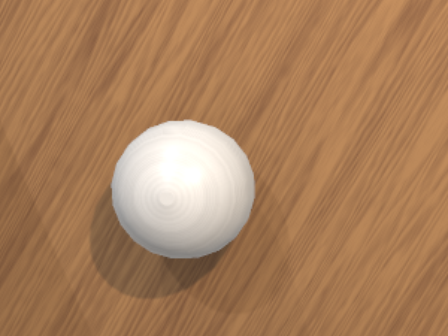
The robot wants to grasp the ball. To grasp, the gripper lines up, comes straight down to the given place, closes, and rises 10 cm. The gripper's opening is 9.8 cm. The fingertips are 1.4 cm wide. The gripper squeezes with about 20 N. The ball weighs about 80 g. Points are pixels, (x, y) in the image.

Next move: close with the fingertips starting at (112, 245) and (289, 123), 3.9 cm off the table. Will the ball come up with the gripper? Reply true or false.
true
